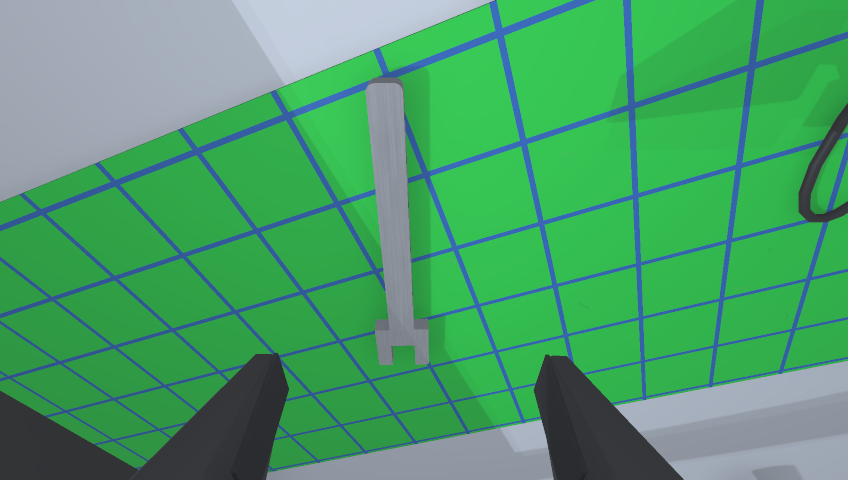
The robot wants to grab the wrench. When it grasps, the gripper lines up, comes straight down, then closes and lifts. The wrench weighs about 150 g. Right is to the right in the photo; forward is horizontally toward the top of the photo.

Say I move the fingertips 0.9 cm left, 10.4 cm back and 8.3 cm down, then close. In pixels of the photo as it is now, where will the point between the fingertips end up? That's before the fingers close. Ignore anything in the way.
[402, 357]

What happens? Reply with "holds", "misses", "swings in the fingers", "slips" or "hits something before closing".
holds
